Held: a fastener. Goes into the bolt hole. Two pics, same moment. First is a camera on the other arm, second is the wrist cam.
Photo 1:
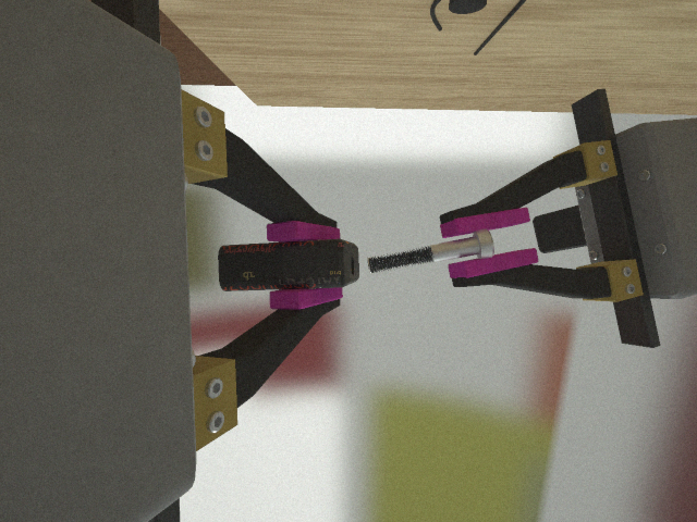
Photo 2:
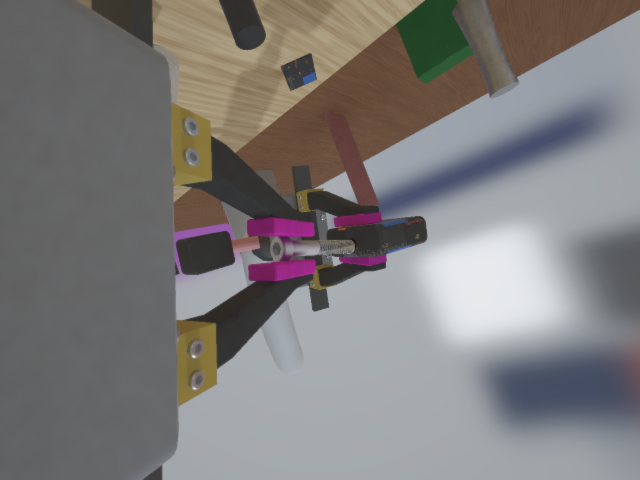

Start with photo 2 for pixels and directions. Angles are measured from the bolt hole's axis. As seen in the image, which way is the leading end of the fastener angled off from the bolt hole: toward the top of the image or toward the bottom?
bottom
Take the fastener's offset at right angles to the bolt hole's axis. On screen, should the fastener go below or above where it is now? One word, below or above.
above
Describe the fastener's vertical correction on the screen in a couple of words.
Move it up
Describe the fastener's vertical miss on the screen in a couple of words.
Too far down
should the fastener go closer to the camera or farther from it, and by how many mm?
farther from the camera, 5 mm
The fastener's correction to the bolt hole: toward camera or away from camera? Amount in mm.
Away from camera, 5 mm.
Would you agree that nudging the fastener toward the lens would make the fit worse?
Yes
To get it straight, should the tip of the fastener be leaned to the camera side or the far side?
Lean it 2° to the camera side.
